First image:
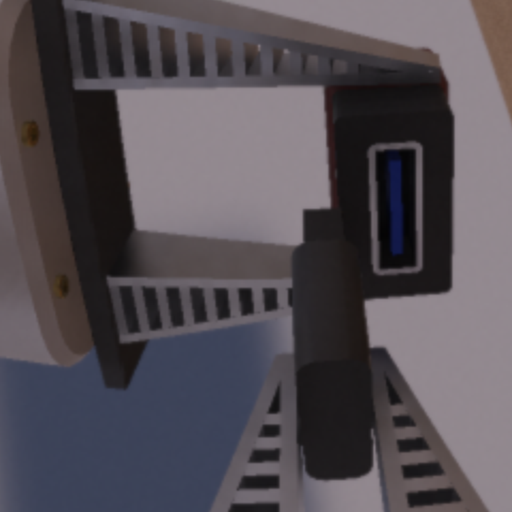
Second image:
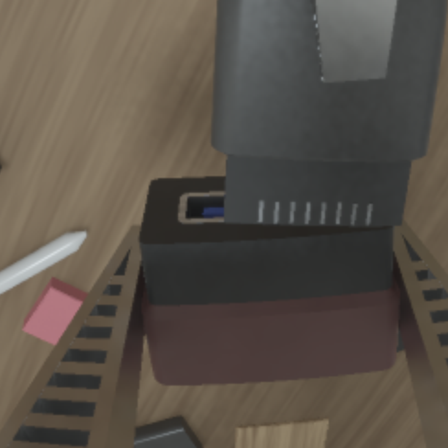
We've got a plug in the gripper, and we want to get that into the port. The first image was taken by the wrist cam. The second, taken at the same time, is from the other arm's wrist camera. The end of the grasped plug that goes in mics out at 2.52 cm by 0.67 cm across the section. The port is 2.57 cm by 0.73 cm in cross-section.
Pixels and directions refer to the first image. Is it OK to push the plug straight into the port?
Not yet. Swing the plug's back end 6° closer to the camera, pivoting on its leading end. Shift the plug 14.2 mm right and 5.6 mm closer to the camera. Then slide it straight in.
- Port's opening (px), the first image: (396, 211)
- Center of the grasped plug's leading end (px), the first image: (324, 263)
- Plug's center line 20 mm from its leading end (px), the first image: (330, 341)
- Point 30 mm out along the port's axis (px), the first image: (416, 308)
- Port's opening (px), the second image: (264, 204)
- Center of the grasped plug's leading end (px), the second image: (311, 214)
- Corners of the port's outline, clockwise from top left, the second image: (187, 196), (338, 187), (344, 209), (185, 219)
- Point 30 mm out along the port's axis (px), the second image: (255, 31)
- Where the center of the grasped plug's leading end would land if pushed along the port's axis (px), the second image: (312, 248)
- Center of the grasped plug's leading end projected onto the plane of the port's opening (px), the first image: (323, 245)
